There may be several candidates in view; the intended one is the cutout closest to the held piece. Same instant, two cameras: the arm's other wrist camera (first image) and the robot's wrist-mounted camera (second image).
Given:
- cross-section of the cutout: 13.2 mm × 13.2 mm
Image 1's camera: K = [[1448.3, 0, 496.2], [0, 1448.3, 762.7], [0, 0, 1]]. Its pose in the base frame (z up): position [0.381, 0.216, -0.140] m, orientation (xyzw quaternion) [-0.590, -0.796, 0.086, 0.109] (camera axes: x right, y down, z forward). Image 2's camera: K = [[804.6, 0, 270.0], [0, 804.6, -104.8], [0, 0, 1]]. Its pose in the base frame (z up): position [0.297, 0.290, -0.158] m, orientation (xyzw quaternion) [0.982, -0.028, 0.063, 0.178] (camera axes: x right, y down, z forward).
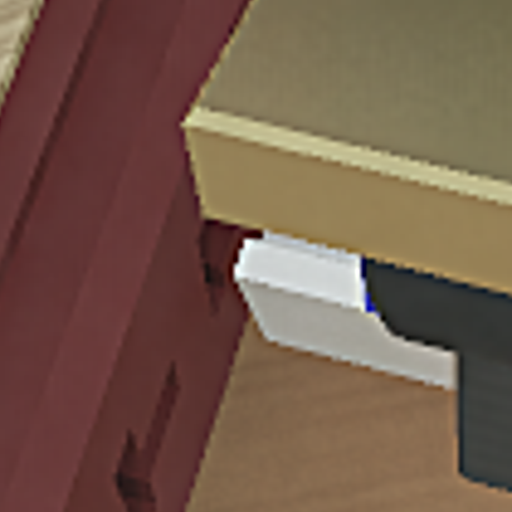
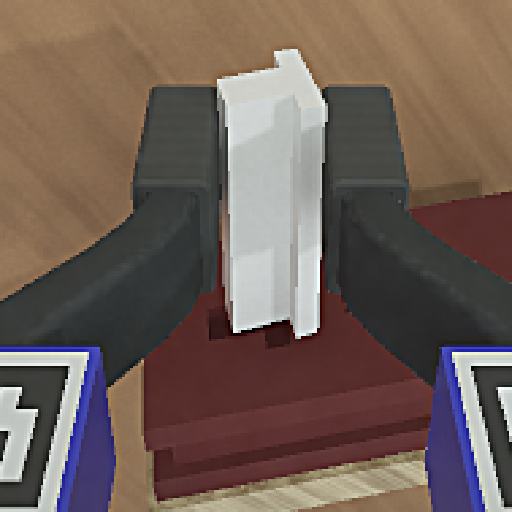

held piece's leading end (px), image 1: (272, 245)
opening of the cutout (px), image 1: (226, 225)
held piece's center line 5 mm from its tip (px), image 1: (323, 259)
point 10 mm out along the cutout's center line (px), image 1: (328, 250)
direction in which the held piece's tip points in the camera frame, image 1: [-0.95, -0.28, 0.11]
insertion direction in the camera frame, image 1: [-0.97, -0.24, -0.01]
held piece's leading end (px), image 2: (267, 307)
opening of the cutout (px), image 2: (246, 317)
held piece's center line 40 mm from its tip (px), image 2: (266, 115)
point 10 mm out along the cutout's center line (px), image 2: (240, 272)
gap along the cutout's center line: 5.8 mm
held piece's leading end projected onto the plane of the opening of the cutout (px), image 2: (270, 333)
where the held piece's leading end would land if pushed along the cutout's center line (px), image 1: (211, 230)
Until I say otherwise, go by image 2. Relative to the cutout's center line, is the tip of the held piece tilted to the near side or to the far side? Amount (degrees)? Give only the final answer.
far side, 6°
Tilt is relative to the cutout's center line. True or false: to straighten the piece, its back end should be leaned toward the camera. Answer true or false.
false
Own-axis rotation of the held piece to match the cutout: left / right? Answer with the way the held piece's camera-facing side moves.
left
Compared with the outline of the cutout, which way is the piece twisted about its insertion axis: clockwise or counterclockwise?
It's twisted counterclockwise.
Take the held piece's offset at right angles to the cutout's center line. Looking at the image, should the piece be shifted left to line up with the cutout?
Yes
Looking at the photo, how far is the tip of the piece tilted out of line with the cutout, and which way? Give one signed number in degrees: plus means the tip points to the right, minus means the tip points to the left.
-4°
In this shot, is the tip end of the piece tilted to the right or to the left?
It's tilted to the left.
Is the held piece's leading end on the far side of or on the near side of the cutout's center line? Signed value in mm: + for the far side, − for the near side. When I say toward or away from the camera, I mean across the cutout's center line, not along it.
-3.8
